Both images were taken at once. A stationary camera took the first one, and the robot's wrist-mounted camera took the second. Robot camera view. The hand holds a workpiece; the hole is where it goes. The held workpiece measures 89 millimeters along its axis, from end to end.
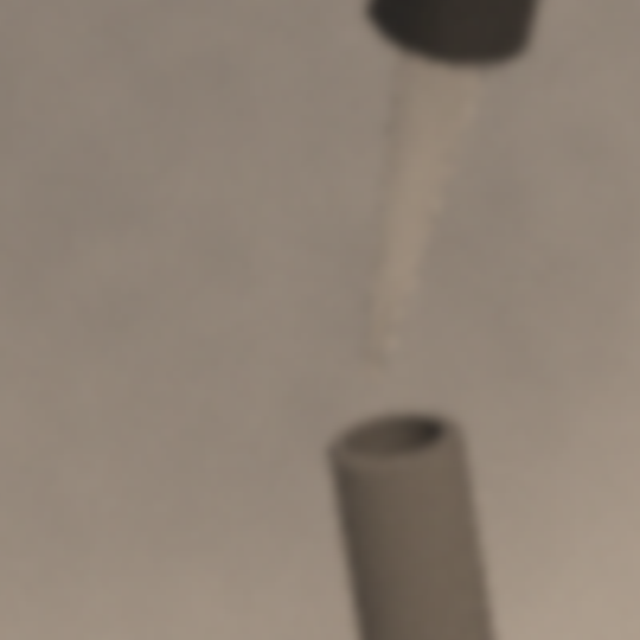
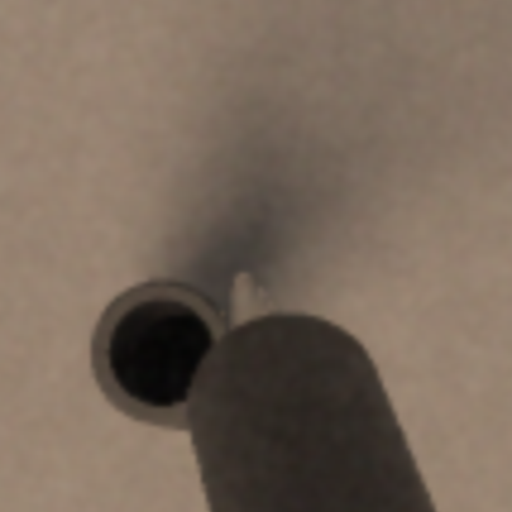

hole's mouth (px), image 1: x=394, y=436
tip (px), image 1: x=369, y=378
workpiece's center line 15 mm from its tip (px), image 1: x=411, y=189
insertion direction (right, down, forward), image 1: [0.15, 0.93, 0.34]
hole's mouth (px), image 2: x=161, y=352
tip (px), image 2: x=243, y=282
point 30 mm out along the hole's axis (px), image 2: x=135, y=336
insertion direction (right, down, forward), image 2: [0.05, -0.12, 0.99]
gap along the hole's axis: 1.9 mm
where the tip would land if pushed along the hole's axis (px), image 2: x=244, y=283
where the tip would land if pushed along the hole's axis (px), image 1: x=373, y=402

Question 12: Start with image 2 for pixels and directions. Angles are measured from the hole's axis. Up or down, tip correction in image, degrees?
Down 19°

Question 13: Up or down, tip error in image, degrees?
Up 19°

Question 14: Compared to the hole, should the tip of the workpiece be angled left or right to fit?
Right.

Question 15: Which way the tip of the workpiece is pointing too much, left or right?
It points too much to the left.

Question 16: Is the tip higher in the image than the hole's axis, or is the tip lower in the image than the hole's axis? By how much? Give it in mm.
4.6 mm higher

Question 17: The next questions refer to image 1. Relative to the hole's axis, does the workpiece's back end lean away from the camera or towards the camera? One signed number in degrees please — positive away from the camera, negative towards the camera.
-4
